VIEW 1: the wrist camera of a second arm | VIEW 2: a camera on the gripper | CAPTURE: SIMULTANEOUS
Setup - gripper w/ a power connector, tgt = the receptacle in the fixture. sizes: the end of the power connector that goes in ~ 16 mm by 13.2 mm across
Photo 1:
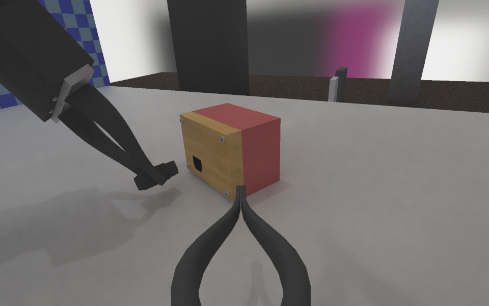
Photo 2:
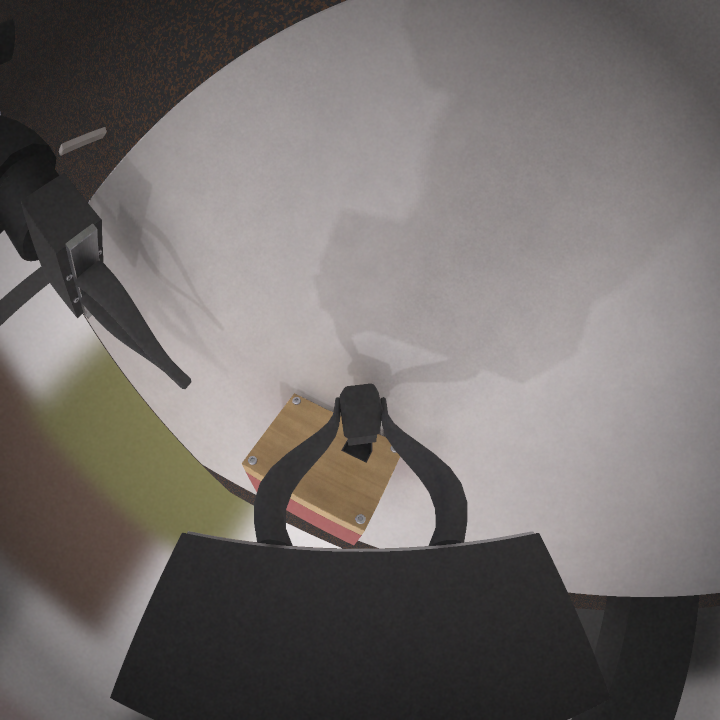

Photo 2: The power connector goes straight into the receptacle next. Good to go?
No. Swing the power connector's rear end 7° to the right, pivoting on its leading end. Roll it 34° clockwise, as seen from its rear end. Shift the power connector 1.0 mm to the right and 4.6 mm away from the viewer. Then push it straight in.
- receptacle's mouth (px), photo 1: [197, 164]
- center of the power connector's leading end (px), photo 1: [173, 168]
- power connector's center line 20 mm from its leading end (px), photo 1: [155, 175]
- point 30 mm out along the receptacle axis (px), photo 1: [171, 173]
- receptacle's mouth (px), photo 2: [358, 447]
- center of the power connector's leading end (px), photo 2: [360, 434]
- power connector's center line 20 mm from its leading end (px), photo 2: [360, 414]
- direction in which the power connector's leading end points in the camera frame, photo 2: [0.00, 0.70, 0.72]
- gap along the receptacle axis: 26.4 mm
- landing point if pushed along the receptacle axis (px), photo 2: [355, 453]
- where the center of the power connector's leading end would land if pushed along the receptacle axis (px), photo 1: [197, 160]
